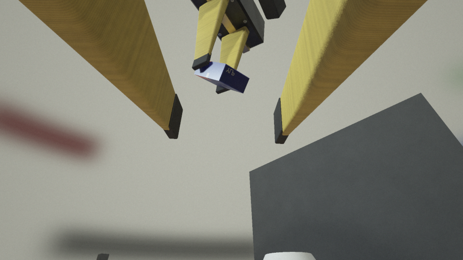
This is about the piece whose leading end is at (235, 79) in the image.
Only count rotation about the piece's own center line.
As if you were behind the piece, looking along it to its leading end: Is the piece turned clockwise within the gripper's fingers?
Yes

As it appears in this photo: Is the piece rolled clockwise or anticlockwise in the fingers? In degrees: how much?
17 deg anticlockwise

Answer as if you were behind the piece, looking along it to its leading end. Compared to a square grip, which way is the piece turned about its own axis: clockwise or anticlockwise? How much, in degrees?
17 deg clockwise
